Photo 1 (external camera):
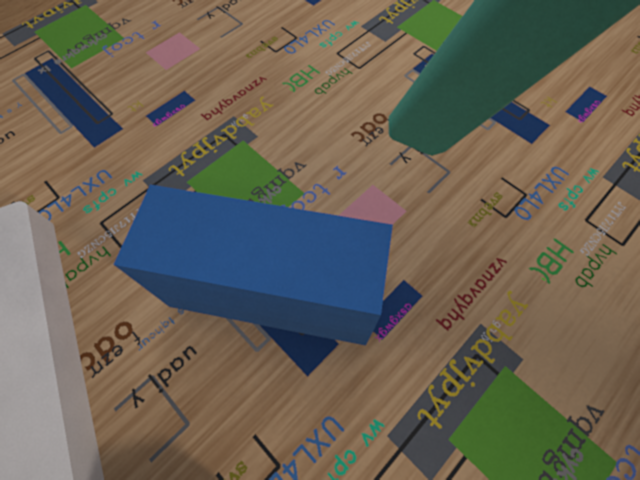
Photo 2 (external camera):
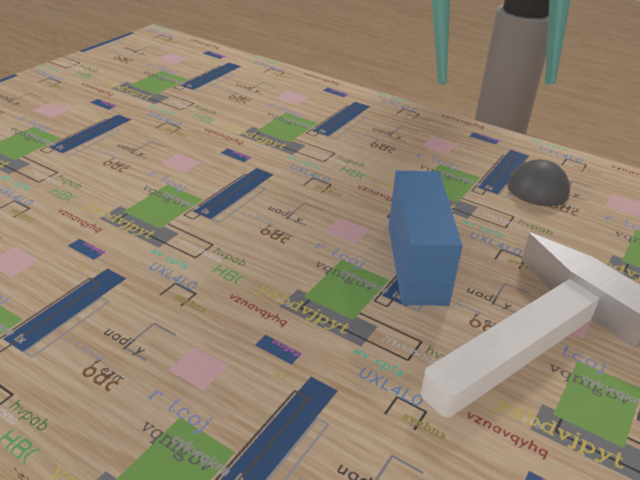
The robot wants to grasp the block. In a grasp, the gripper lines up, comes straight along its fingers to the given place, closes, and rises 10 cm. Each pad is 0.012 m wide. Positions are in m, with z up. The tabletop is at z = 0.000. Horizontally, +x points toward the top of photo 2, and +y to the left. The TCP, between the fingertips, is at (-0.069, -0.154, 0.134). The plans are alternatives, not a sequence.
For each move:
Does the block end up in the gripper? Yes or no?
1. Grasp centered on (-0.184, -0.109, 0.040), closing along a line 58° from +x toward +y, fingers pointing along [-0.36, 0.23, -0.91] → No
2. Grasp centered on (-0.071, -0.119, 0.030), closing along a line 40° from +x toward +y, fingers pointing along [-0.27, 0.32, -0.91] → No
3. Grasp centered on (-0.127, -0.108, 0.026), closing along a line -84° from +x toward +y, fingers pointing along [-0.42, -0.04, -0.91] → Yes
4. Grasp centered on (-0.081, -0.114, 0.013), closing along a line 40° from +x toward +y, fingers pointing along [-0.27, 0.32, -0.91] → No
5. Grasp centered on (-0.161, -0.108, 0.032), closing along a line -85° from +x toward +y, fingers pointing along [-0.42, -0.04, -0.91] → Yes
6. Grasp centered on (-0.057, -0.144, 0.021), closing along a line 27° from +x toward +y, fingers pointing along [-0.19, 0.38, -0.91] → No
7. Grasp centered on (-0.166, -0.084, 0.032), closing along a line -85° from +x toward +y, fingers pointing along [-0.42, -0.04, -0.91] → No
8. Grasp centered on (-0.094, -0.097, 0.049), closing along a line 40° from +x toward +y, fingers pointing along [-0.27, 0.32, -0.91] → No
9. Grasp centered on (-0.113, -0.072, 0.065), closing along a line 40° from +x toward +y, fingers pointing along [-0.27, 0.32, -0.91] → No
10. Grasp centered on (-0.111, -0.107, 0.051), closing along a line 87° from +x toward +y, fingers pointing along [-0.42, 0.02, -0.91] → Yes
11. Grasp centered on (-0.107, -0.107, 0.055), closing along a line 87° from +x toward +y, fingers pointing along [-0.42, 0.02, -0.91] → Yes
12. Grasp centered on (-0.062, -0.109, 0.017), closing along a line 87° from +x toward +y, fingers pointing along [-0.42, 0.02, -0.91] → No
